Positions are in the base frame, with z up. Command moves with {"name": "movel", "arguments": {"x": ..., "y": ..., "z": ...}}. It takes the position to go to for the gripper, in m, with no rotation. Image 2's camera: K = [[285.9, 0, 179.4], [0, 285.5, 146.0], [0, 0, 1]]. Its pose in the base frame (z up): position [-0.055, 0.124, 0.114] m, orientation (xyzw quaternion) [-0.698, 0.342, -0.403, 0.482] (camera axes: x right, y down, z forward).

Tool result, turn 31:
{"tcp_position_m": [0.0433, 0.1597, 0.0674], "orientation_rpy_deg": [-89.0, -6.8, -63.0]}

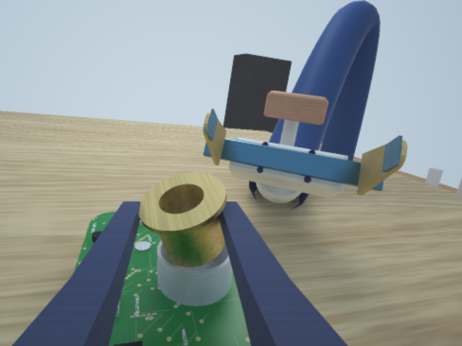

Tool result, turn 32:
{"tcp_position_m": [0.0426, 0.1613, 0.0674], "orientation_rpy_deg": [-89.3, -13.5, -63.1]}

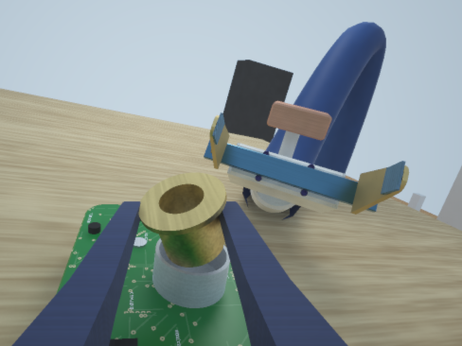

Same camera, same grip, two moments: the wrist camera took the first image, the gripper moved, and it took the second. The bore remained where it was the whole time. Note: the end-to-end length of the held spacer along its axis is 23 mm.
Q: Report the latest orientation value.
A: [-89.3, -13.5, -63.1]
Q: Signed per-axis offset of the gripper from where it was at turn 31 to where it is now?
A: [-0.0007, 0.0016, 0.0000]
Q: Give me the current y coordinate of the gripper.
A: 0.1613
